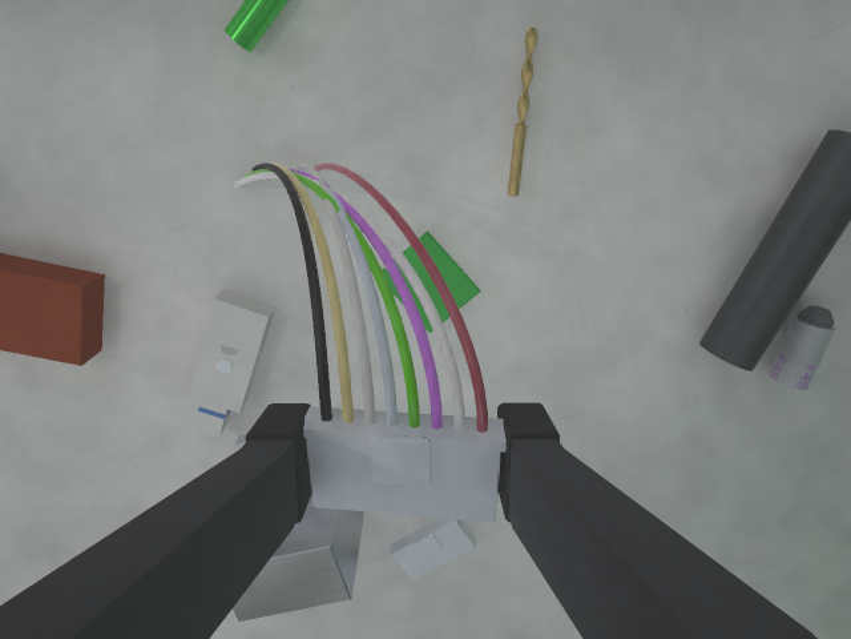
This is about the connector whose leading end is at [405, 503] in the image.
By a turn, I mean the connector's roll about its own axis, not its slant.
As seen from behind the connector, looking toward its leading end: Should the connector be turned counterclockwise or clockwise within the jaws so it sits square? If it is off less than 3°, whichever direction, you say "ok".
Counterclockwise

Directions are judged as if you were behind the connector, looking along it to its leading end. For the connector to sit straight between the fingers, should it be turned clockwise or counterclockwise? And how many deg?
Counterclockwise, 7°

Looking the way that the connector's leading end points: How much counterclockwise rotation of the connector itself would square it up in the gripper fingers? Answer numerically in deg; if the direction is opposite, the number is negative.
7

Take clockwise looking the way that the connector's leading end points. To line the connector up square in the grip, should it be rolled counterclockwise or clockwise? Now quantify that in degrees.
Counterclockwise, 7°
